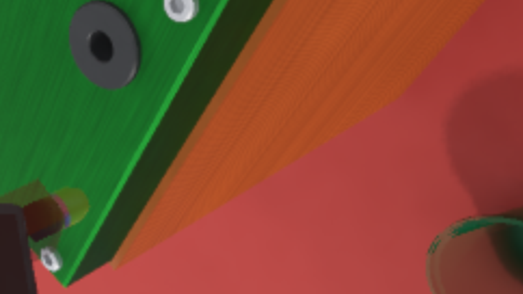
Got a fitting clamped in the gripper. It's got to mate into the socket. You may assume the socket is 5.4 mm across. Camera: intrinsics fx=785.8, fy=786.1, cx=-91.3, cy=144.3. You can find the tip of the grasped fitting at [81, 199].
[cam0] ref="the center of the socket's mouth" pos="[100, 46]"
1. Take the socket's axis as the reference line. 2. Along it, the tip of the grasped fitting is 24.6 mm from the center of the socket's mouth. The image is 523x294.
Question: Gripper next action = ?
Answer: Swing the fitting's tail end 10° towards the camera, pivoting on its tip. Move the fitting 20 mm up in the image and 10 mm away from the camera. Then slide it straight in.
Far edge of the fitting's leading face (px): [76, 201]
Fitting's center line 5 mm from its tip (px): [51, 213]
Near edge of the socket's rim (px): [109, 40]
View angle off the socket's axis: 48°
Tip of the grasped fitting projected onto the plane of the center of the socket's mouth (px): [196, 137]
